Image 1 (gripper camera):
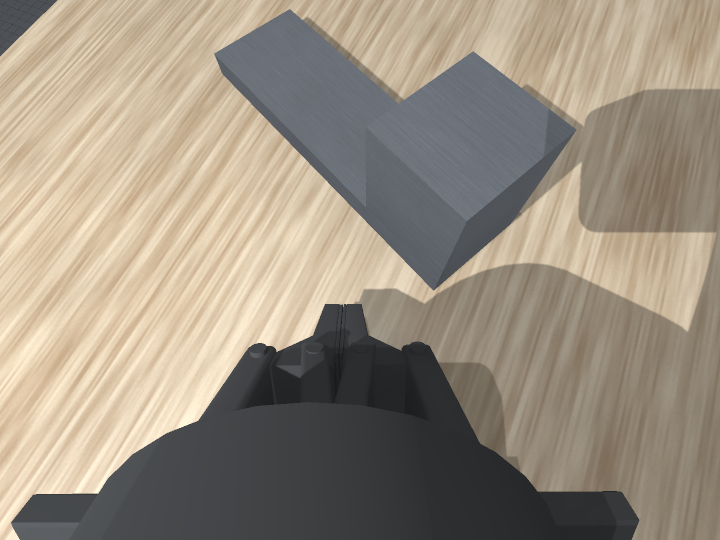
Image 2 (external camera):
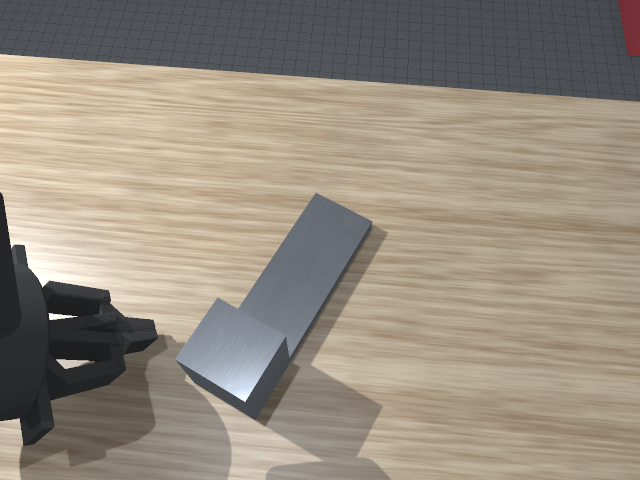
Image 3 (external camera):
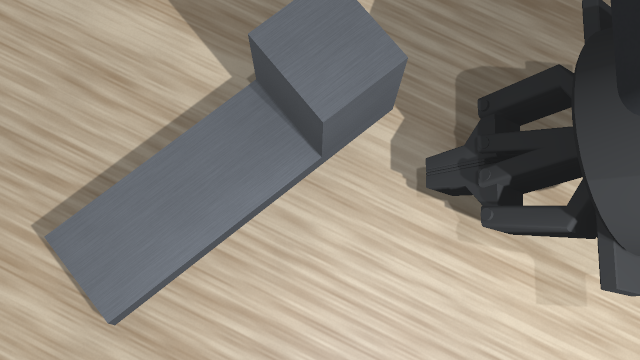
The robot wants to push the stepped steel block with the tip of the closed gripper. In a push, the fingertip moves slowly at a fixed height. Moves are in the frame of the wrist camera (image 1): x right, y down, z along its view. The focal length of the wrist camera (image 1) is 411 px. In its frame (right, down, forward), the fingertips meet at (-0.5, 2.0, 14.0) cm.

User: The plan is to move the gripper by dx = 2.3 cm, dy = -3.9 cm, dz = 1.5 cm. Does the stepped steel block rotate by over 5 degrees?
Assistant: Yes.

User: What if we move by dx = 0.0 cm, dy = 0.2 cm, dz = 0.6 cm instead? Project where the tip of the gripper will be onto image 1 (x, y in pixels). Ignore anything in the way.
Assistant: (344, 330)
